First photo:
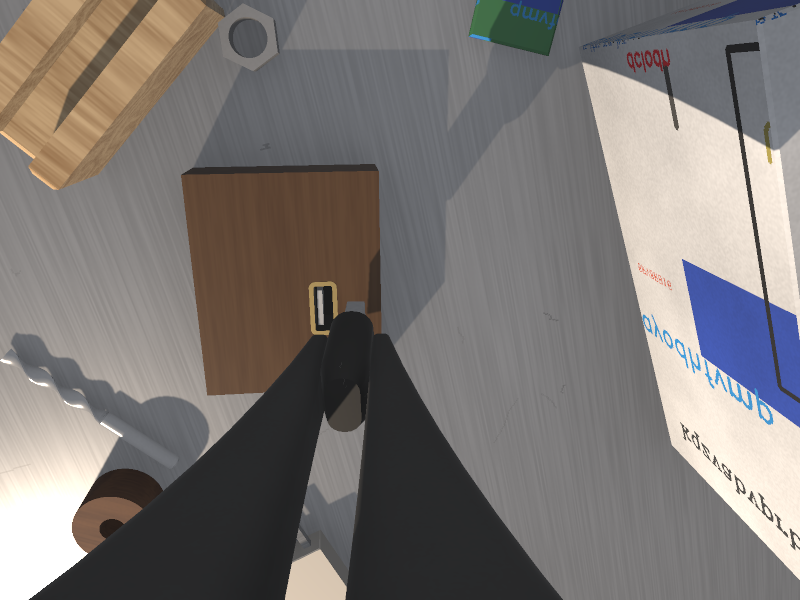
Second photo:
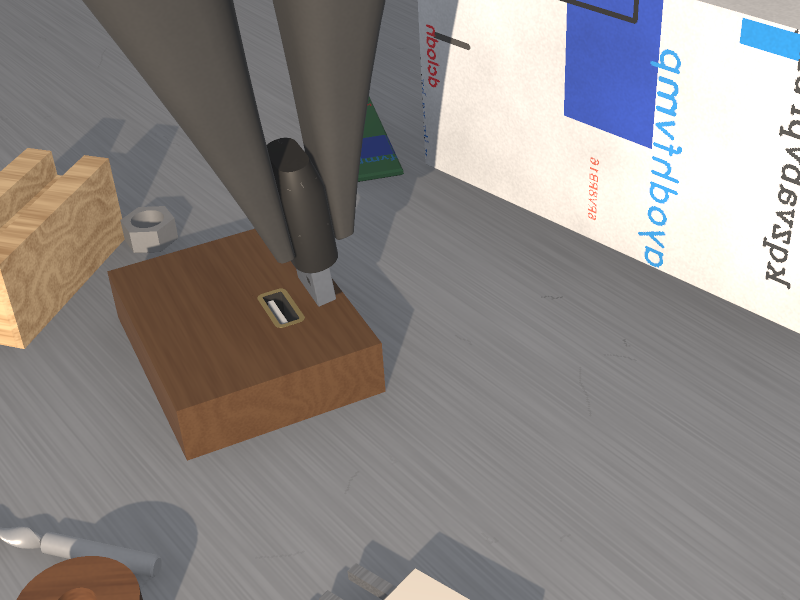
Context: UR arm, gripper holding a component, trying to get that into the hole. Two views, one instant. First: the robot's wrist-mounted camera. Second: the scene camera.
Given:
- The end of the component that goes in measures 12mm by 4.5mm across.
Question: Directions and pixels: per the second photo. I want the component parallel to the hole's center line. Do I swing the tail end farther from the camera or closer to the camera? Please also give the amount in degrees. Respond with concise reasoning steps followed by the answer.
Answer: If it were straight, the component would be seen about 55° from end-on
It's seen about 48° from end-on
Its tail end leans 55 - 48 = 7° closer to the camera, so its tip points farther from the camera
=> Farther, 7°

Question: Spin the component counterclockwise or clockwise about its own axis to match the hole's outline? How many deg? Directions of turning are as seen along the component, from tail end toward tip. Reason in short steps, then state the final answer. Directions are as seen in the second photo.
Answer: Across its tip, its midline runs from (308, 292) to (325, 284)
Matched to the hole, that would run from (308, 292) to (326, 284)
So it's rolled about 1° counterclockwise
=> Clockwise, 1°

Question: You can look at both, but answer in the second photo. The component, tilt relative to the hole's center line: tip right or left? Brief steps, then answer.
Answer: Tip at (317, 288)
30 mm back along its center line: (293, 185)
If it were straight, that would be at (303, 175)
The difference has a component of 11.6 px left
At about 4.7 px/mm, that's 11.6 / 4.7 = 2.5 mm
Its tail end leans asin(2.5 / 30) = 5° that way, so its tip points right
=> Right
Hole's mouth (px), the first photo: (323, 308)
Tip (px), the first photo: (356, 322)
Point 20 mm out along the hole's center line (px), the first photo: (322, 337)
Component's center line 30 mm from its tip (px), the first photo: (346, 384)
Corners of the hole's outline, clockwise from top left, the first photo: (313, 286), (332, 285), (334, 330), (315, 331)
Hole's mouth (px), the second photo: (280, 307)
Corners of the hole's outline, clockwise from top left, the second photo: (261, 297), (281, 291), (300, 318), (280, 325)
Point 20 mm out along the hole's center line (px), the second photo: (270, 235)
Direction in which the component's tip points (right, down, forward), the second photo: [0.12, 0.72, 0.68]
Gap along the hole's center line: 4.2 mm
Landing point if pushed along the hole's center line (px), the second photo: (318, 303)
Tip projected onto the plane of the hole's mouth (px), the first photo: (356, 316)

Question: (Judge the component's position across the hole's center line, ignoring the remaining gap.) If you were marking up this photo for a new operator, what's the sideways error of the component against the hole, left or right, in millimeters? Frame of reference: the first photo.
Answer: Right, 8.4 mm

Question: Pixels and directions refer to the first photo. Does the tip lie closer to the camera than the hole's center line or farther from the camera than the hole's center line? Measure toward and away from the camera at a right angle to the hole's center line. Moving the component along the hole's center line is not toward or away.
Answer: Farther

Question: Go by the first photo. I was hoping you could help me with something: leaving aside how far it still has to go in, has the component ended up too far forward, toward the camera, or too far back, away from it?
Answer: back
